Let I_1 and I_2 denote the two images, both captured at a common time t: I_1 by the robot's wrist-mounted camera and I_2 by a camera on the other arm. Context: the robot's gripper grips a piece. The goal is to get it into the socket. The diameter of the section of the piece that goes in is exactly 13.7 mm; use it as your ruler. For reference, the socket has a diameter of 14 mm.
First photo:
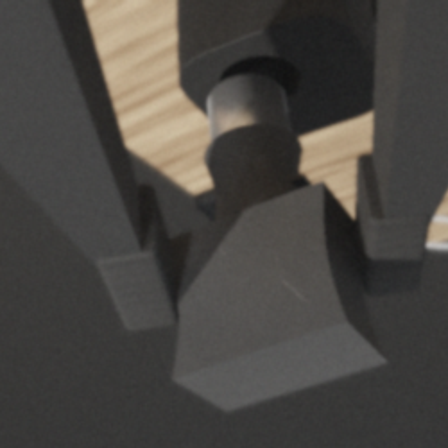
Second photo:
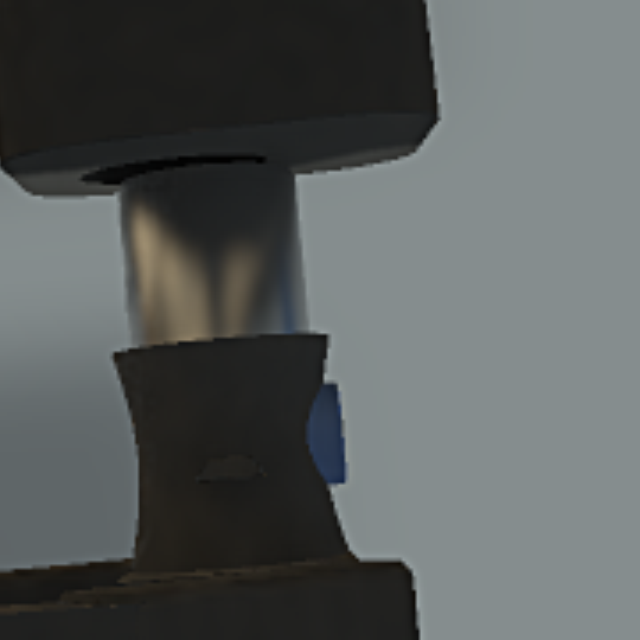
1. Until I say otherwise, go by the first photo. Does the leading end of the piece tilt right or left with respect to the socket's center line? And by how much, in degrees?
Left, 2 degrees
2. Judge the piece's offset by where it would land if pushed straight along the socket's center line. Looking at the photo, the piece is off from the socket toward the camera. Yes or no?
No
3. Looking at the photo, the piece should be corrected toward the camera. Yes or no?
Yes
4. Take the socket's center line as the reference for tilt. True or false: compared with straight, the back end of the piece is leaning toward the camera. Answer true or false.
true
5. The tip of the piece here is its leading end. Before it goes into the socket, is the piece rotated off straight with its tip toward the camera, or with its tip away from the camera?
It's rotated with its tip away from the camera.
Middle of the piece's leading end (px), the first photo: (246, 98)
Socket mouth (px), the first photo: (259, 82)
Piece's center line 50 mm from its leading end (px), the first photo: (279, 352)
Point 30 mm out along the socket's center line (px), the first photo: (273, 228)
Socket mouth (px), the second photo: (173, 169)
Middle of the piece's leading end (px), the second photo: (205, 178)
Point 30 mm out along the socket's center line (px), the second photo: (217, 572)
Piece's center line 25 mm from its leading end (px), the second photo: (235, 506)
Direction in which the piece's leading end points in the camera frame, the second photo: [-0.09, -0.99, 0.11]
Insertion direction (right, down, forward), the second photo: [-0.11, -0.99, 0.07]
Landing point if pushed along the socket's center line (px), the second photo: (205, 172)
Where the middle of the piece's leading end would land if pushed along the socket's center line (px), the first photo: (245, 96)
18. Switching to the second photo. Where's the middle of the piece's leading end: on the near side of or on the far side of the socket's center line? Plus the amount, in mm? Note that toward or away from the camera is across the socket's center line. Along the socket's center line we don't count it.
Far side, 3.8 mm
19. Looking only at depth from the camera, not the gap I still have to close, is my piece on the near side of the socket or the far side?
It's on the far side.
